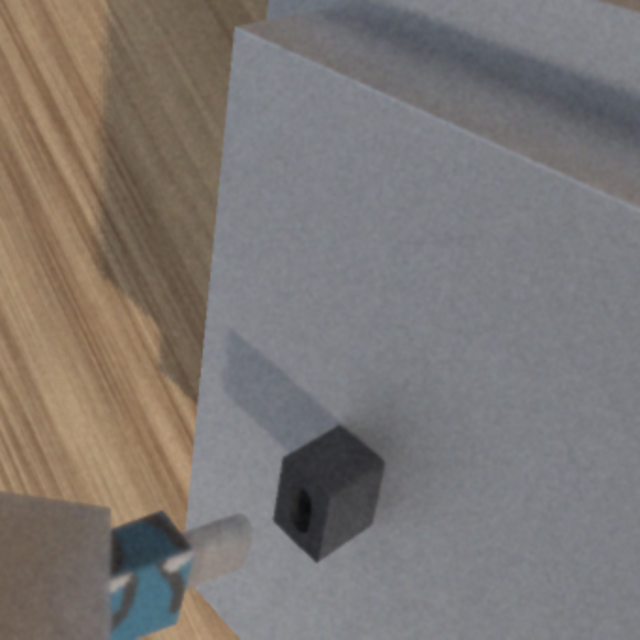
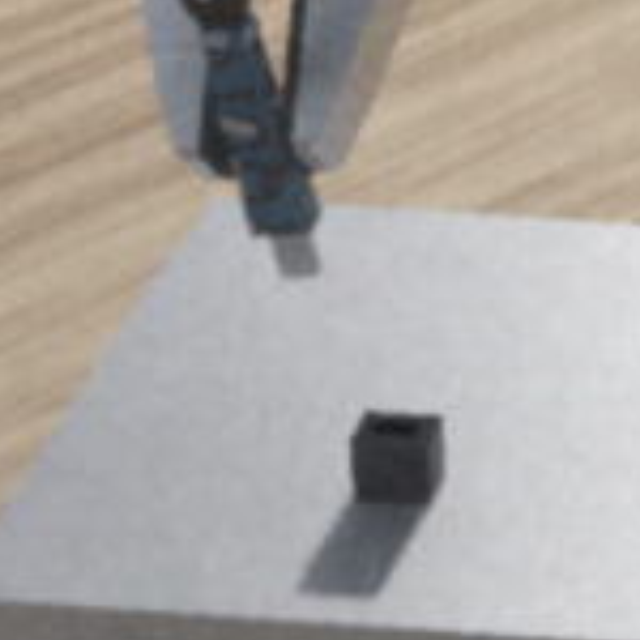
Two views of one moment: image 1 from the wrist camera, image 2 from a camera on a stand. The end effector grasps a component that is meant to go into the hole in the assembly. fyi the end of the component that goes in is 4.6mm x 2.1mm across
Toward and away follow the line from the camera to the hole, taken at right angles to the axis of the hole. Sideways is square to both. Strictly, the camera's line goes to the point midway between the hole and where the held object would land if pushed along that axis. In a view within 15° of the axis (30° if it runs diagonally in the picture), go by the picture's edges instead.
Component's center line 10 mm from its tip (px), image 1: [125, 582]
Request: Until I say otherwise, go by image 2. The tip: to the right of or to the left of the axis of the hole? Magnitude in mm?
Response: 8.7 mm left
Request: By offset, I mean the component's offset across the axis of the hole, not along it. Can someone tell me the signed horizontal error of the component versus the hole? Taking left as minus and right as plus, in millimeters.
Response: -8.7 mm
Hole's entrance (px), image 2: [396, 428]
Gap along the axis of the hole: 14.5 mm
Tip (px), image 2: [301, 272]
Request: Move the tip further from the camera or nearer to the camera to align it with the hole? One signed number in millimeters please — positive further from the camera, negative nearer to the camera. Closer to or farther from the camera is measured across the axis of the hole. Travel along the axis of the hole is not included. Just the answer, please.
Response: -9.8
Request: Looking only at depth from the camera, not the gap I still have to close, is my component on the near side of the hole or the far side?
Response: It's on the far side.
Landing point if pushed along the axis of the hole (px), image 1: [371, 459]
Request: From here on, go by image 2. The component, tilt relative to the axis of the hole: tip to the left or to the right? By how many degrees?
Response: 10 degrees right
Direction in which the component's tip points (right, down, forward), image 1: [0.82, -0.04, 0.57]
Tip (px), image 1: [240, 541]
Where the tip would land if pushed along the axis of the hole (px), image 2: [308, 387]
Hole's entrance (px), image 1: [300, 509]
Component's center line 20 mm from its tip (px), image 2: [254, 119]
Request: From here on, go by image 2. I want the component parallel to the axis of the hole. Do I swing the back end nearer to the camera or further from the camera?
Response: Further
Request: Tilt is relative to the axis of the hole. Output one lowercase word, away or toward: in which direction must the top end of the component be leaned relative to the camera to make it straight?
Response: away
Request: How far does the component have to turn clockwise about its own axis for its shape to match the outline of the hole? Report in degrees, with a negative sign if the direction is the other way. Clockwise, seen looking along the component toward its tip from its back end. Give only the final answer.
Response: 0
